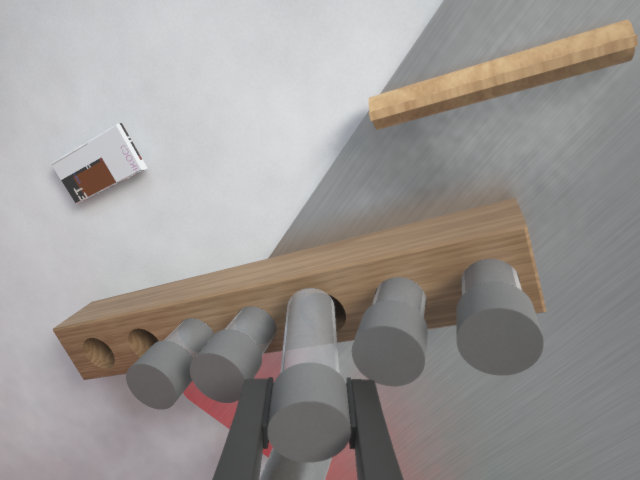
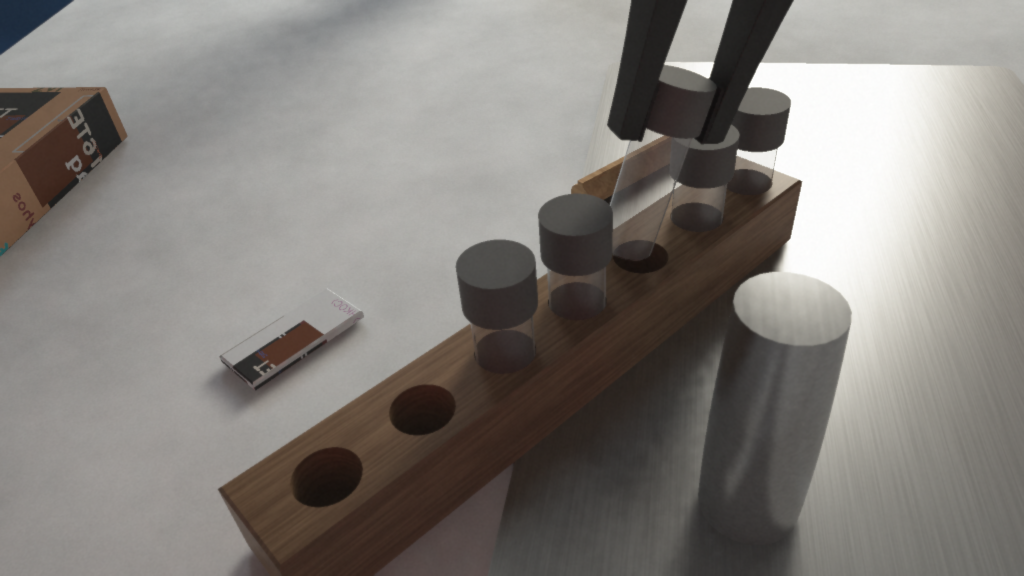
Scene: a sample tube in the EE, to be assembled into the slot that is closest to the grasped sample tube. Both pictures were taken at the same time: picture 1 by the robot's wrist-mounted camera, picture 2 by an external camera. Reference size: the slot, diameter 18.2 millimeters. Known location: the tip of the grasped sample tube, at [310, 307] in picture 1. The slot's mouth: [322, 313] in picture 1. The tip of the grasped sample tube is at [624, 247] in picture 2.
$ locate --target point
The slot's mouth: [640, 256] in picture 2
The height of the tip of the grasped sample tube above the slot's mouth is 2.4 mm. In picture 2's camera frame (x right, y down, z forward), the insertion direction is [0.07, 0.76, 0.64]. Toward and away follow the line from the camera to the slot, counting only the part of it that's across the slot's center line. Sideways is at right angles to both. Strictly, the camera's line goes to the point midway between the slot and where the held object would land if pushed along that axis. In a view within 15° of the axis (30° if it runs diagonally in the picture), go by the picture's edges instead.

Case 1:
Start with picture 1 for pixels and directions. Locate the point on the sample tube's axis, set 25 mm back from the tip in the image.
[310, 349]
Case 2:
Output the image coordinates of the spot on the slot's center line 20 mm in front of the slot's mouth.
[307, 345]
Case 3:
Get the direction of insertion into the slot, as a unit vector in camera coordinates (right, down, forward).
[0.28, -0.39, 0.88]
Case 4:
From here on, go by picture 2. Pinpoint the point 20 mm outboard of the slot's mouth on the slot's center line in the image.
[643, 205]
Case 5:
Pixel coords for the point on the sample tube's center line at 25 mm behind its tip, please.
[647, 180]
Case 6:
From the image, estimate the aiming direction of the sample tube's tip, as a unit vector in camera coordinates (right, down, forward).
[-0.20, 0.81, 0.55]
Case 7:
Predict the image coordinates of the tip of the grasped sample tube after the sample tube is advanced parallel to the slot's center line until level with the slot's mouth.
[624, 253]
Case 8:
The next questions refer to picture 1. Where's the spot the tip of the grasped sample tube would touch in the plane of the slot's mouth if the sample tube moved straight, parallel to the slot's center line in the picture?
[312, 303]
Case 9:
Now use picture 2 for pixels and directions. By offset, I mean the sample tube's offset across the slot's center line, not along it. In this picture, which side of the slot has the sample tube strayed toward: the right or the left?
It has strayed toward the left.
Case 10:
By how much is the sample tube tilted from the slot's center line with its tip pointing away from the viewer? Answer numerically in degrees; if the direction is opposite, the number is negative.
-8
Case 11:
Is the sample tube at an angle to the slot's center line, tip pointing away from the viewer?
No
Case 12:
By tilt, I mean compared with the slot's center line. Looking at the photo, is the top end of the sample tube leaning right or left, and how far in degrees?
Right, 14°
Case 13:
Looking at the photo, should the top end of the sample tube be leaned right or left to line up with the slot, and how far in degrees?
Left, 14°
